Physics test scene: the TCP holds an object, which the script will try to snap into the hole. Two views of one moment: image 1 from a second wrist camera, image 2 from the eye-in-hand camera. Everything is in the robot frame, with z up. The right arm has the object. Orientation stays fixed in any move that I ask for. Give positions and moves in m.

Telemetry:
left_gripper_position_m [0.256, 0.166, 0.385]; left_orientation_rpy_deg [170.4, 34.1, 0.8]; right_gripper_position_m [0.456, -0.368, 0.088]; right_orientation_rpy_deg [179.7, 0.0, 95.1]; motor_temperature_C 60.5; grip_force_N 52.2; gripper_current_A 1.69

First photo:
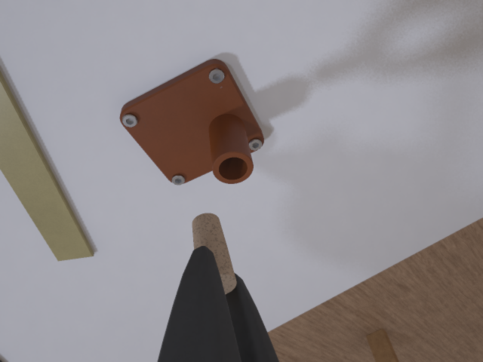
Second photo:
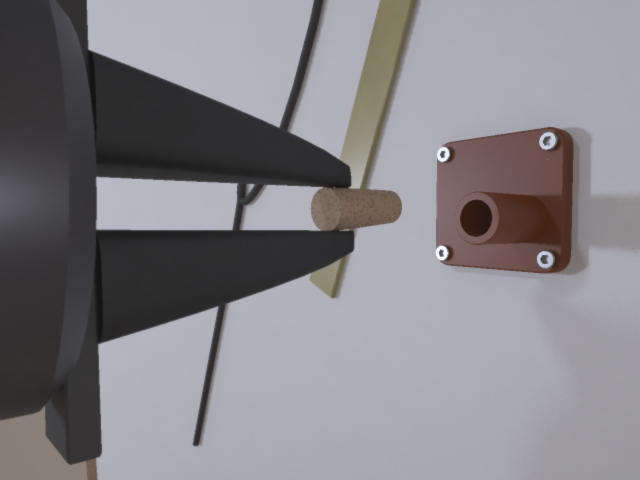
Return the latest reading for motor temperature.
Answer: 60.5 C
